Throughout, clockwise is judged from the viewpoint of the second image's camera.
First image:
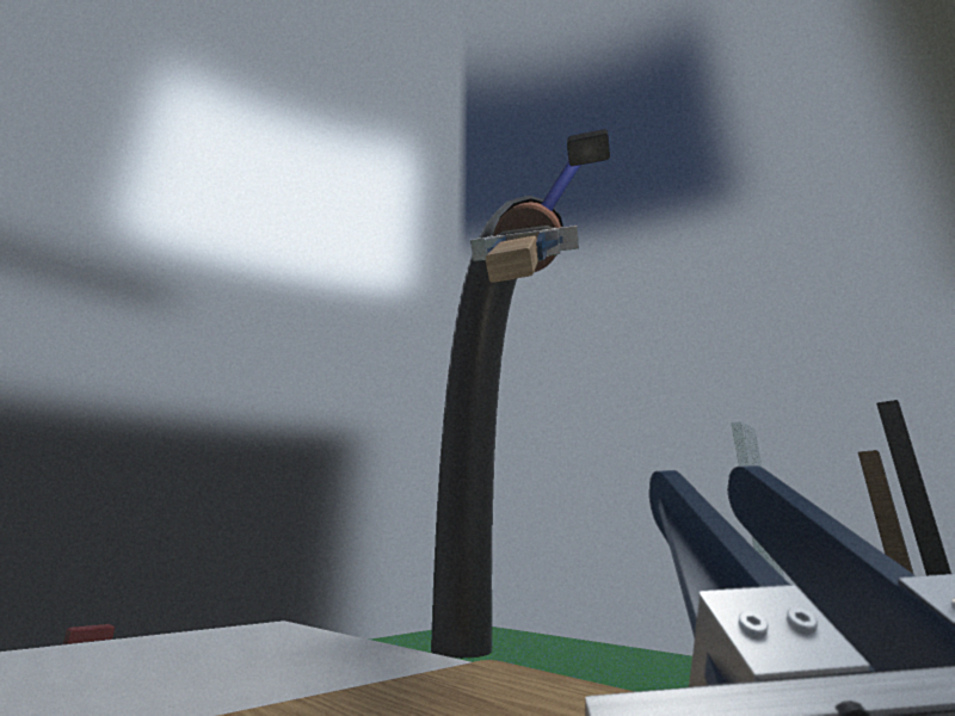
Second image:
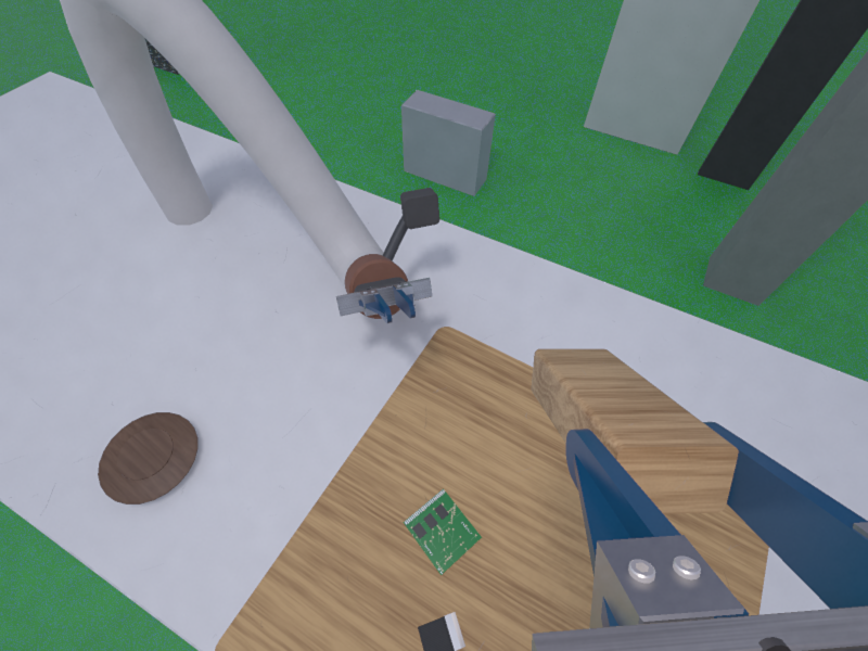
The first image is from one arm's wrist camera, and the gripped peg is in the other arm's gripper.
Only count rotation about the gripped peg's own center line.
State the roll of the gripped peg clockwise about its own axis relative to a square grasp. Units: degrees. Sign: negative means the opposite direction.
3

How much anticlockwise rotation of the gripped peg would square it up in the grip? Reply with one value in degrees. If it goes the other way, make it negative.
3
